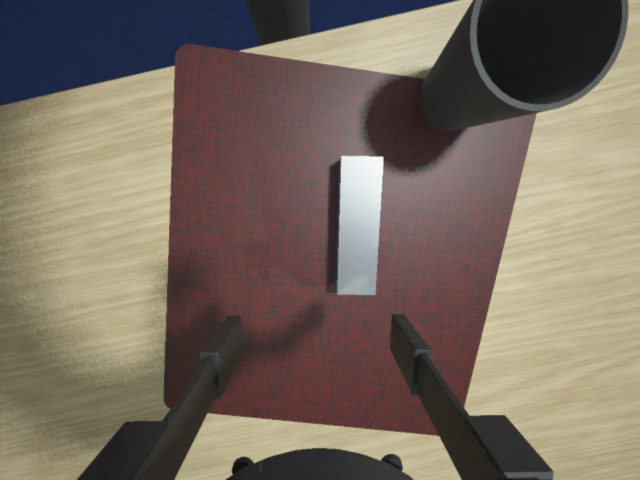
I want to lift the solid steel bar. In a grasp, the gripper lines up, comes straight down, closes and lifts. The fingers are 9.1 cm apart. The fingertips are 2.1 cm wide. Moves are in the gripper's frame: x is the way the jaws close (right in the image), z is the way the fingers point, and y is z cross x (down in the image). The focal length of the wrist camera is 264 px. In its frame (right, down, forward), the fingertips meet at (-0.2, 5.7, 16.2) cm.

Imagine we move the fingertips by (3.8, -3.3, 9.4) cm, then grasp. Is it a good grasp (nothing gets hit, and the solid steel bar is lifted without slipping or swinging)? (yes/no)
yes

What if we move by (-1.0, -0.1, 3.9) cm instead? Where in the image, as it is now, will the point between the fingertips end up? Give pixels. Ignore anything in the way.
(302, 305)

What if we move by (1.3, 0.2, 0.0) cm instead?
(338, 335)

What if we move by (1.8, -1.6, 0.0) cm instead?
(346, 308)

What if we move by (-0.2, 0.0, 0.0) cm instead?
(313, 333)

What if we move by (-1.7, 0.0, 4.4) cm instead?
(294, 304)

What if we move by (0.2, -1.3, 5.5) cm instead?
(319, 283)
